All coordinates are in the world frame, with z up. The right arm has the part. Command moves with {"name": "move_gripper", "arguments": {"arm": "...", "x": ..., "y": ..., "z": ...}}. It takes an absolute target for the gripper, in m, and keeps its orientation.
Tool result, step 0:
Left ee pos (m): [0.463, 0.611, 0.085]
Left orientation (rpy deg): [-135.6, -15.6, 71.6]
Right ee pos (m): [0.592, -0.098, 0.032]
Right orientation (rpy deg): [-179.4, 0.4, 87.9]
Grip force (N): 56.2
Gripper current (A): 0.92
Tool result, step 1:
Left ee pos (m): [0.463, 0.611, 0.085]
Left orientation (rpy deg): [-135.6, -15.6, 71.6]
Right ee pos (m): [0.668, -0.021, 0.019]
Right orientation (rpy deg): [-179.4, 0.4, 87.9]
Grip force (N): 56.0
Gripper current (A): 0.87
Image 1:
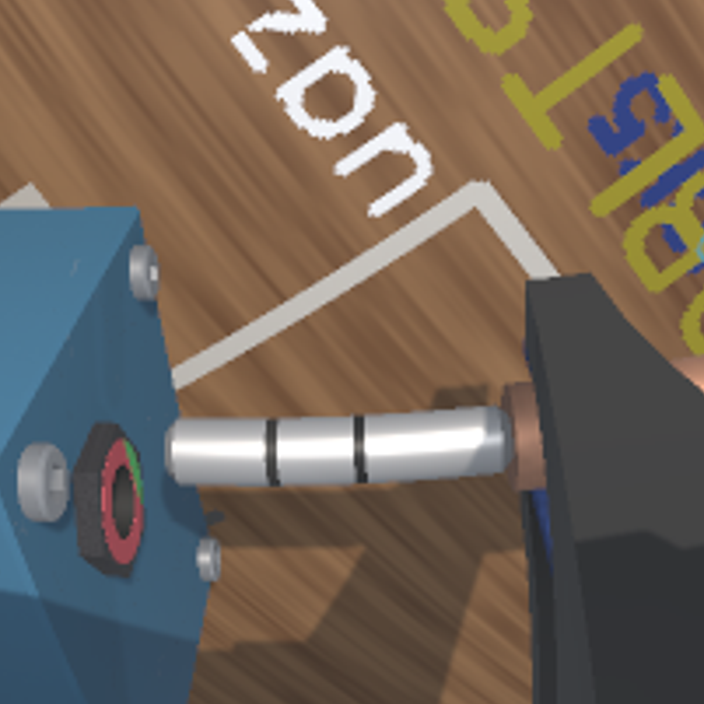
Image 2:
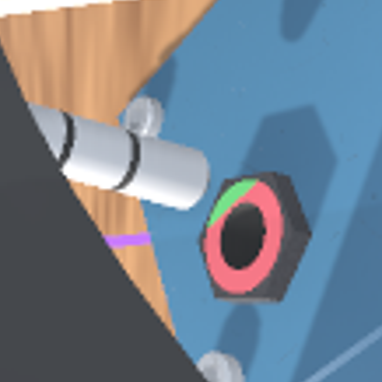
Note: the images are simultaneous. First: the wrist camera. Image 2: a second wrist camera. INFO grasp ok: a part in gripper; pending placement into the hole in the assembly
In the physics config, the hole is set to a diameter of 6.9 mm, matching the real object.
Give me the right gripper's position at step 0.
[0.592, -0.098, 0.032]
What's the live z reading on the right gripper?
0.019 m
